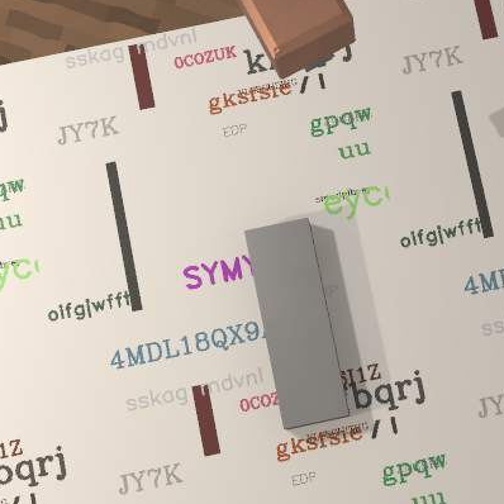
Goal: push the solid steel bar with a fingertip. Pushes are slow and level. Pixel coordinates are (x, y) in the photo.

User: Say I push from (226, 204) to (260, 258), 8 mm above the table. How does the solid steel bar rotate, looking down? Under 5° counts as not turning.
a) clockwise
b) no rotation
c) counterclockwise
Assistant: b
